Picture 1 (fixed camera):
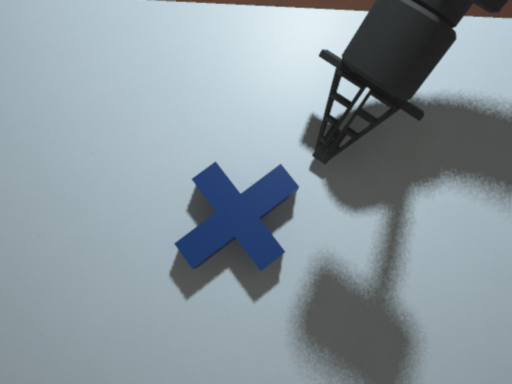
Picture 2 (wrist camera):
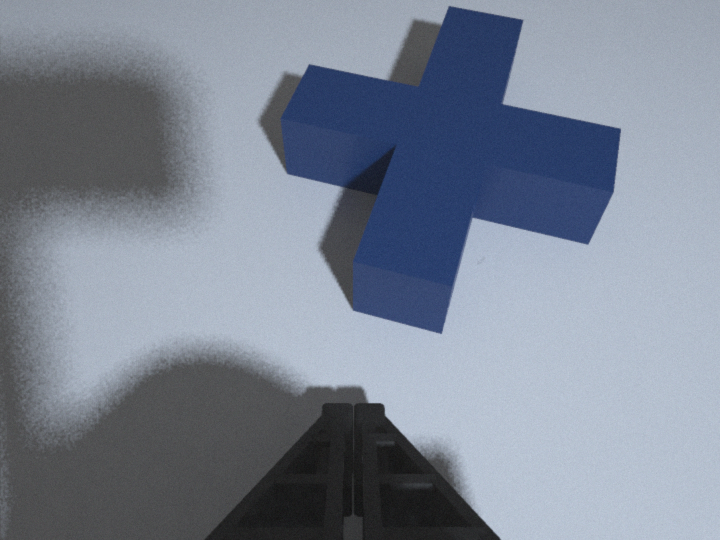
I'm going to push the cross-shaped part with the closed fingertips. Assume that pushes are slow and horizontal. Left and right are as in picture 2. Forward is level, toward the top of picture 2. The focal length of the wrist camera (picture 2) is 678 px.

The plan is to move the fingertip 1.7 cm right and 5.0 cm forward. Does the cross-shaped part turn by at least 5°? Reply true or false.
false

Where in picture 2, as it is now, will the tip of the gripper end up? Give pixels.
(418, 241)

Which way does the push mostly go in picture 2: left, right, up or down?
up

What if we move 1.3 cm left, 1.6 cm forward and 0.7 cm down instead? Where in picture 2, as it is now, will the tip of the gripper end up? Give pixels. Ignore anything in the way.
(300, 368)
